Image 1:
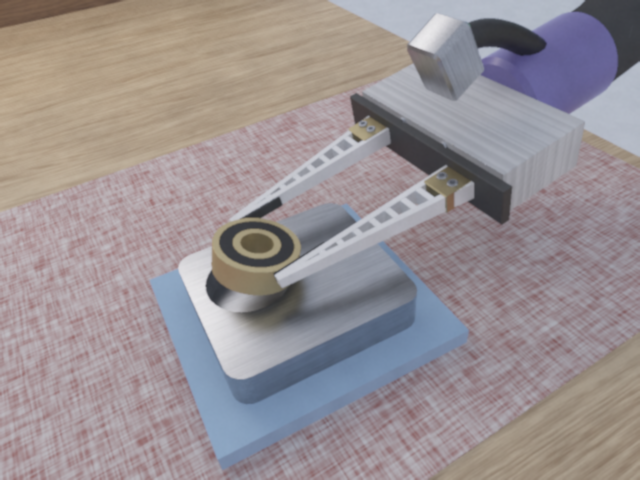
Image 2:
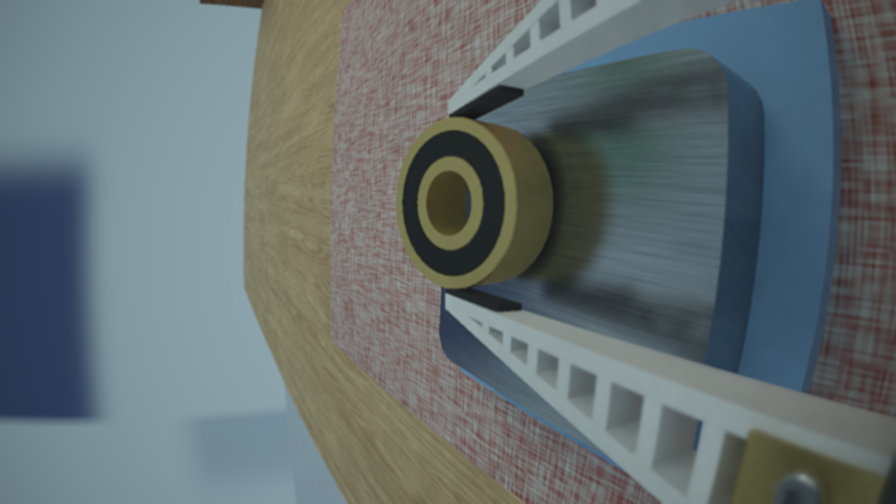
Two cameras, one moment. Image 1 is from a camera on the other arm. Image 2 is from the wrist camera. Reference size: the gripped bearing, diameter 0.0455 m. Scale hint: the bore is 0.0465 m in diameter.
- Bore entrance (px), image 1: (248, 278)
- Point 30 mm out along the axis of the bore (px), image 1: (238, 237)
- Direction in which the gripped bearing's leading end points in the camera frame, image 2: [0.72, -0.07, 0.69]
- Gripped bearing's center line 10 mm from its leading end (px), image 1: (256, 251)
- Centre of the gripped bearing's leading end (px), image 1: (254, 265)

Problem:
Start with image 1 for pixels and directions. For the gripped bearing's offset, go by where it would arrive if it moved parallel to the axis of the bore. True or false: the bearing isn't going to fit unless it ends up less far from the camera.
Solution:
True
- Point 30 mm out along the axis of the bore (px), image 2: (406, 199)
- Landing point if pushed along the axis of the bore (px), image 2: (506, 204)
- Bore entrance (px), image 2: (496, 203)

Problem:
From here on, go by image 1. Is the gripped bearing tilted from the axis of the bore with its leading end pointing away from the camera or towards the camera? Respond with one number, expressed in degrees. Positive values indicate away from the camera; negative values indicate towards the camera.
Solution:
-1.5

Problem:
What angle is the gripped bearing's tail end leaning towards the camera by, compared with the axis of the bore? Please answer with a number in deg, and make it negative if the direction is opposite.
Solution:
-1.5
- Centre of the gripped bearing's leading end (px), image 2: (486, 203)
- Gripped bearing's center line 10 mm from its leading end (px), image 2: (461, 203)
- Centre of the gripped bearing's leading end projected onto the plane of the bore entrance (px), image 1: (257, 275)
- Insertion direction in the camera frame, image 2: [0.86, -0.01, 0.50]

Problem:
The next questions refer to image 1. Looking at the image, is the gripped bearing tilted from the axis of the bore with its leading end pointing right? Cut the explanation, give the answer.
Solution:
No

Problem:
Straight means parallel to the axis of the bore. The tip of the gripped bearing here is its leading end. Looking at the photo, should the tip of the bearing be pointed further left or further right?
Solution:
It should be pointed further right.

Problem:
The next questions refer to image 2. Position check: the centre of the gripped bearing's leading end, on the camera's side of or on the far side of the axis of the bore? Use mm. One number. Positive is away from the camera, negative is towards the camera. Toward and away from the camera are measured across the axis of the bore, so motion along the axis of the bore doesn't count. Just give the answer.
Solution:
-5.1

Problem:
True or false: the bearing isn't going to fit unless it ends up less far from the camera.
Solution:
False
